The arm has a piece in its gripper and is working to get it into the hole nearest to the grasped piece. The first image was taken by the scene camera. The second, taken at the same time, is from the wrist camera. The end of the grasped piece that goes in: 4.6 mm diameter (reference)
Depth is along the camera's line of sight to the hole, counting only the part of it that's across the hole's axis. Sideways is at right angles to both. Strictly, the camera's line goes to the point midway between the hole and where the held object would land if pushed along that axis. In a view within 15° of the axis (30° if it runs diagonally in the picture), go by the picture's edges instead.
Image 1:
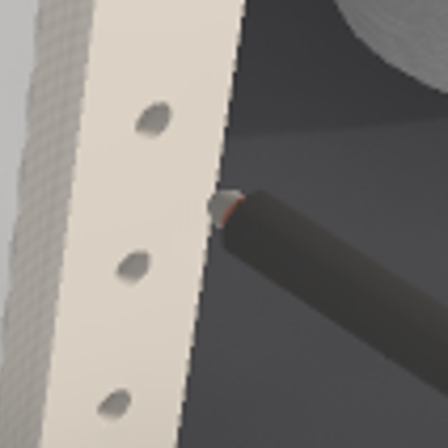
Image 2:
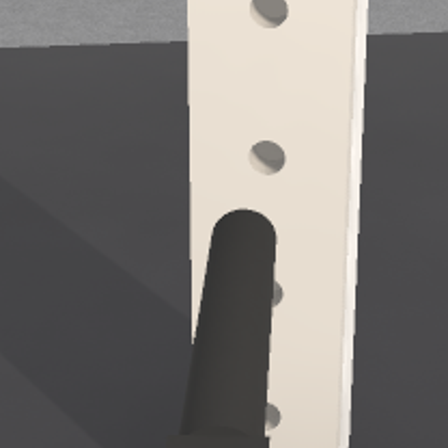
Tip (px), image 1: [216, 201]
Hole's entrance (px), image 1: [153, 121]
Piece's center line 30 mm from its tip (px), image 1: [418, 332]
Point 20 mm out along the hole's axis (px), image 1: [265, 208]
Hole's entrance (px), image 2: [267, 157]
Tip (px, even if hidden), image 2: [246, 220]
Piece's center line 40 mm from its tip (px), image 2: [224, 408]
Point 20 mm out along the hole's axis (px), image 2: [243, 223]
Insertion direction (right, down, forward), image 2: [0.09, -0.35, 0.93]
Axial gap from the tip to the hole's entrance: 13.0 mm
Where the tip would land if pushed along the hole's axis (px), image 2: [261, 178]
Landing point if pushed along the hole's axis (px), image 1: [144, 145]
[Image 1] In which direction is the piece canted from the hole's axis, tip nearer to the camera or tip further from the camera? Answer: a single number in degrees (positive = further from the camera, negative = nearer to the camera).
-5
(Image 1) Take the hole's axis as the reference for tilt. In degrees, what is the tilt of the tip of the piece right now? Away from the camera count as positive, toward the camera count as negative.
-5°
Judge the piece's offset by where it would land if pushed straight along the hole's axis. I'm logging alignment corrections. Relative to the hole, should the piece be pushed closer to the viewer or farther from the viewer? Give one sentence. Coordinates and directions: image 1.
It should be pushed closer to the viewer.
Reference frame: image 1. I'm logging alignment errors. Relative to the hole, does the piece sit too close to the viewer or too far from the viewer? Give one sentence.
It sits too far from the viewer.
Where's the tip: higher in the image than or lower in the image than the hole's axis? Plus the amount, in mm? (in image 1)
Lower, 2.8 mm
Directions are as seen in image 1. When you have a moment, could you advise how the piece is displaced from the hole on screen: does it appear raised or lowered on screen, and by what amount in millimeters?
Lowered, 2.8 mm
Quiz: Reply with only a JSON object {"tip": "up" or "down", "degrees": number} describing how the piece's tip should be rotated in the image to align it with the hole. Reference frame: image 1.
{"tip": "up", "degrees": 4}
